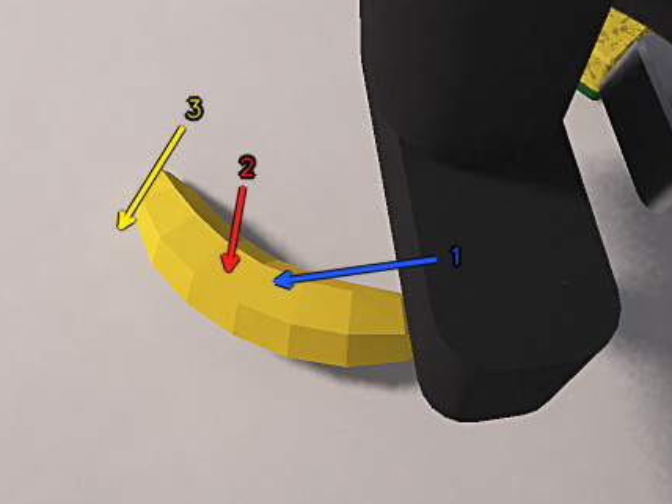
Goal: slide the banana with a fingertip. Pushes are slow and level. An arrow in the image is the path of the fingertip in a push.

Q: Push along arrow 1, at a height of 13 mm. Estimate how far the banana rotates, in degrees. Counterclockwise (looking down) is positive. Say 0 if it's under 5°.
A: -9
